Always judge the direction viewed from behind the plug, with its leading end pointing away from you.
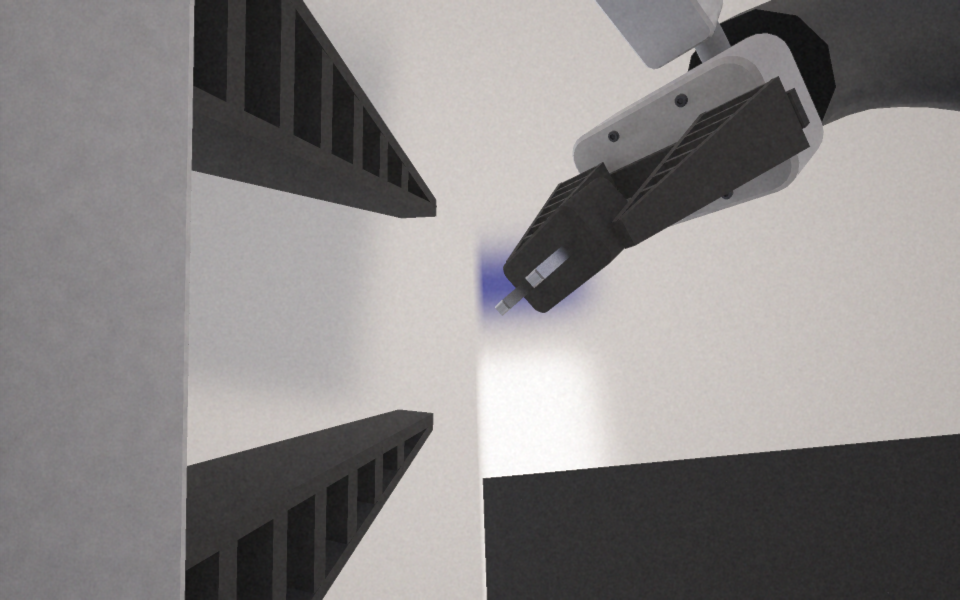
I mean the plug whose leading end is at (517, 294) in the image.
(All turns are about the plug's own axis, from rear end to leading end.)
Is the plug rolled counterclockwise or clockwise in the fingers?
Clockwise
